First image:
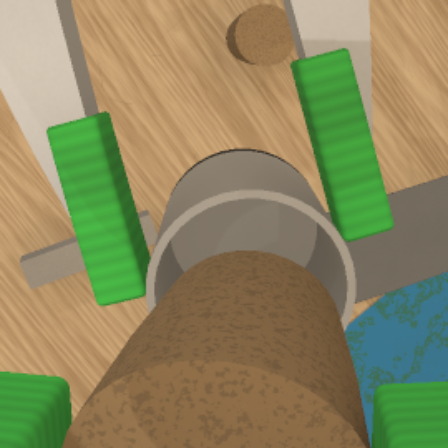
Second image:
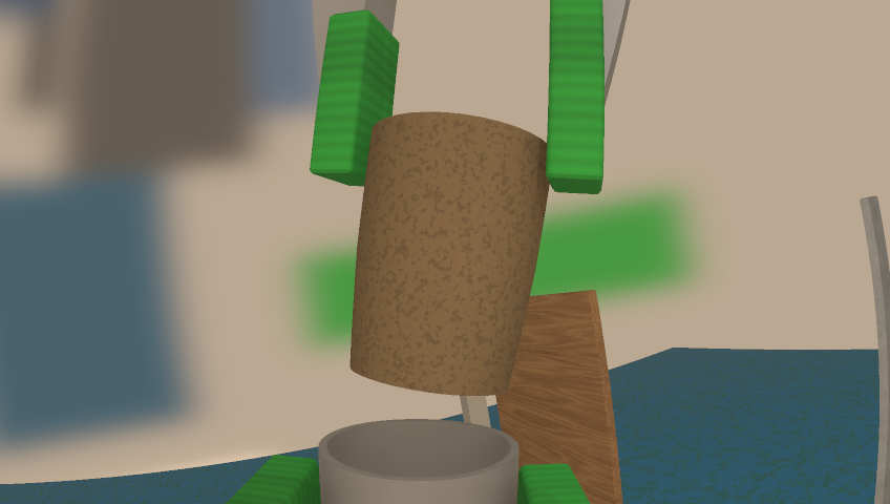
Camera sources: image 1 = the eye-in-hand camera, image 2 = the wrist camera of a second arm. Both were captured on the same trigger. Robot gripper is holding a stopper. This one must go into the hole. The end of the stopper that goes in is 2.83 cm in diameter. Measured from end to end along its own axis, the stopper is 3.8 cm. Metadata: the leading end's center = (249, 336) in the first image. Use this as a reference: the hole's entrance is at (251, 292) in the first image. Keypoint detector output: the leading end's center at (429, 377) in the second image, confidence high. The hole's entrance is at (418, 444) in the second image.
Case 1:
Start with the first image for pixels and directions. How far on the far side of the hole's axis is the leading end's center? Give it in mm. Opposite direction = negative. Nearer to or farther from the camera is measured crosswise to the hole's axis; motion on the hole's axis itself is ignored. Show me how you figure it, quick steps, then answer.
The first image: leading end at (249, 336), hole at (251, 292)
The second image: leading end at (429, 377), hole at (418, 444)
Let g be the gap along the axis, d the offset away from the first image's camera, and s the offset to the right in the first image
s ≈ -1.0 mm
In the first image it looks 6.0 mm out along the axis: 0.32 g + 0.95 d + 0.01 s = 6.0
In the second image it looks 10.7 mm out along the axis: 0.95 g + 0.3 d + 0.07 s = 10.7
Solving: g = 10.5 mm, d = 2.8 mm
=> 2.8

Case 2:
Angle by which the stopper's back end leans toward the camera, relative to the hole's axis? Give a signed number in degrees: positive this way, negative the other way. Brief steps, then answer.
If it were straight, the stopper would be seen about 22° from end-on
It's seen about 25° from end-on
Its back end leans 25 - 22 = 3° away from the camera, so its leading end points toward the camera
=> -3

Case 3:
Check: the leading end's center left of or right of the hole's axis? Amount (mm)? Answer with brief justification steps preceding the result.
Leading end at (249, 336), hole at (251, 292)
Gap along the axis ≈ 10.4 mm
Pushed straight in, it lands at (246, 310)
Its miss has a component of 6.8 px left
Scale that way ≈ 6.77 px/mm
Offset = 6.8 / 6.77 = 1.0 mm
=> Left, 1.0 mm

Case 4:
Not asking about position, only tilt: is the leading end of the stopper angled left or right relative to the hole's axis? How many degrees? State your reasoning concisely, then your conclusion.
Leading end at (249, 336)
20 mm back along its center line: (234, 408)
If it were straight, that would be at (256, 400)
The difference has a component of 23.2 px left
At about 8.94 px/mm, that's 23.2 / 8.94 = 2.6 mm
Its back end leans asin(2.6 / 20) = 7° that way, so its leading end points right
=> Right, 7°
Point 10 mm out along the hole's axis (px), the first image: (254, 315)
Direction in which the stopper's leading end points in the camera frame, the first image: [0.06, -0.07, 1.00]
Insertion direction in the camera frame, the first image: [-0.07, -0.02, 1.00]
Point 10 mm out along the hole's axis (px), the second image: (418, 382)
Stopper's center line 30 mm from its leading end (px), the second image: (455, 190)
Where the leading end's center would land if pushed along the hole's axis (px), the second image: (428, 439)
